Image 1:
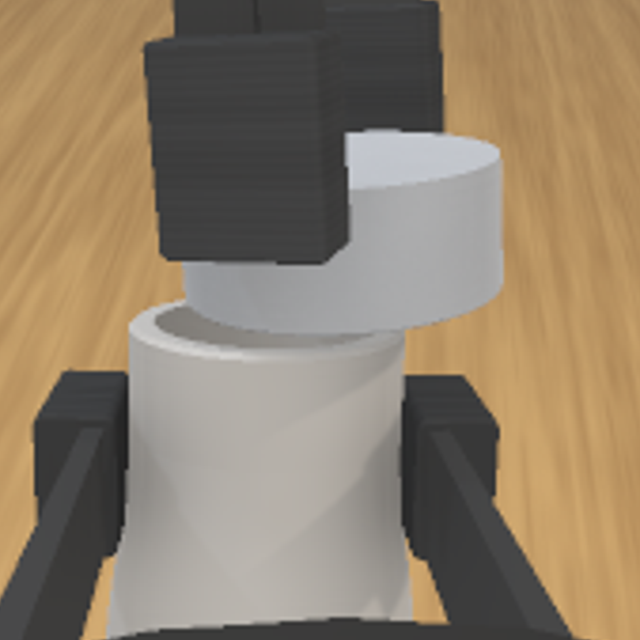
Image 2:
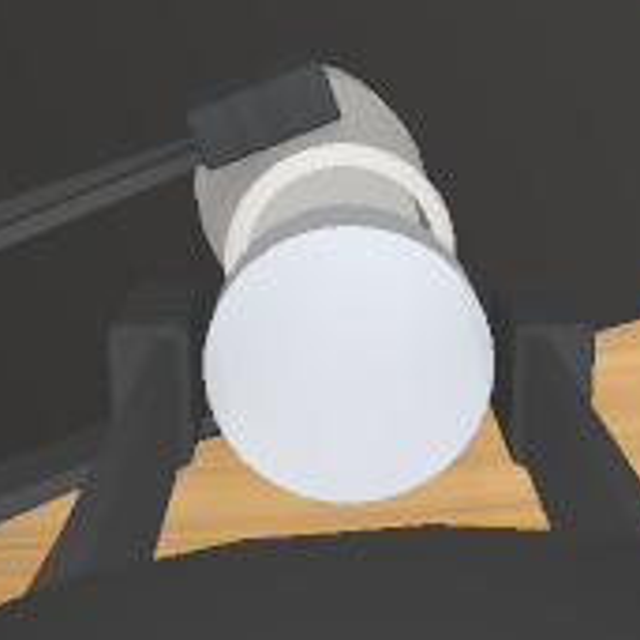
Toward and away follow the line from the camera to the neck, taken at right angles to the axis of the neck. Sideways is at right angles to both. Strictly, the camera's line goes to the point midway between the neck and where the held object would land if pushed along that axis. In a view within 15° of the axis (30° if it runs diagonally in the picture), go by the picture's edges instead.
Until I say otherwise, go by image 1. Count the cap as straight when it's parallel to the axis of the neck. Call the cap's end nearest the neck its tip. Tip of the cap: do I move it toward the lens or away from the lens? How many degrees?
Toward the lens, 5°
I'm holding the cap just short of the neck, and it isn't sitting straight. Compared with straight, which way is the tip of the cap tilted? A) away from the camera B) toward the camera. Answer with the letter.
A
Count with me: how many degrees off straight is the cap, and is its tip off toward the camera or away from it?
5 degrees, away from the camera.
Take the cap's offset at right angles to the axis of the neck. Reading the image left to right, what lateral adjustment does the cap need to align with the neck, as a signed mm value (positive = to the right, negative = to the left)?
-10 mm
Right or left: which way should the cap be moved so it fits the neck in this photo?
left
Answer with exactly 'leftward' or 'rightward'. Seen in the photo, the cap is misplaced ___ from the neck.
rightward
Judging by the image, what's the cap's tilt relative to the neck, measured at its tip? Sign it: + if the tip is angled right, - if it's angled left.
5°
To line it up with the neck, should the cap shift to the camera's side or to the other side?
the other side
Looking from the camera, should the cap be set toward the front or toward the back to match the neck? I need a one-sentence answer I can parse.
It should be set toward the back.
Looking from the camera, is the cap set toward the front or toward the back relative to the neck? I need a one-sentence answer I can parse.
It is set toward the front.
